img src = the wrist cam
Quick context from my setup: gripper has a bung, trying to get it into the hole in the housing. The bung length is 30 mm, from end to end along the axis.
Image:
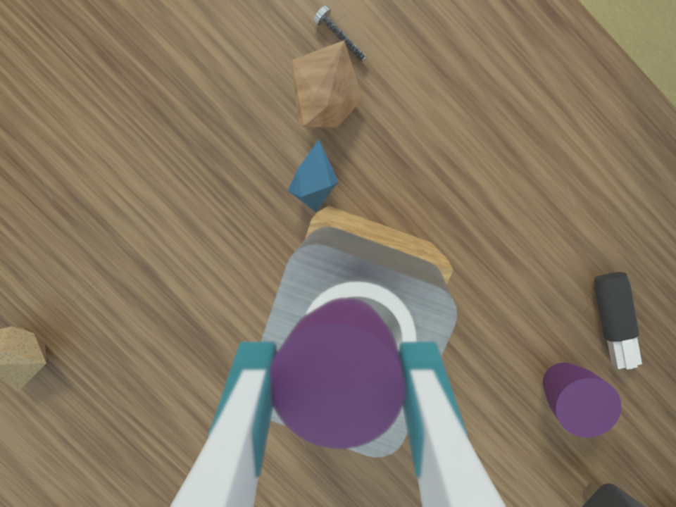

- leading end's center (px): (346, 334)
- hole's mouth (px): (357, 338)
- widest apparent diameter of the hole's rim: 89 px
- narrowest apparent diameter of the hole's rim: 82 px
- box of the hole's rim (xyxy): [313, 296, 402, 379]
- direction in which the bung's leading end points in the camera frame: [0.10, -0.22, 0.97]
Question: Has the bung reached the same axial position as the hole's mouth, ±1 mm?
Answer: no
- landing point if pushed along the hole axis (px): (351, 310)
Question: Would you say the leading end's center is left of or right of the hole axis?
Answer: left
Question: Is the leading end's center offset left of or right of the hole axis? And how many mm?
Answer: 4 mm left
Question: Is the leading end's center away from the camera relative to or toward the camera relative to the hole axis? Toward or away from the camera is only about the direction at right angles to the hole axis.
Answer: toward
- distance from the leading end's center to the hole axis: 10 mm
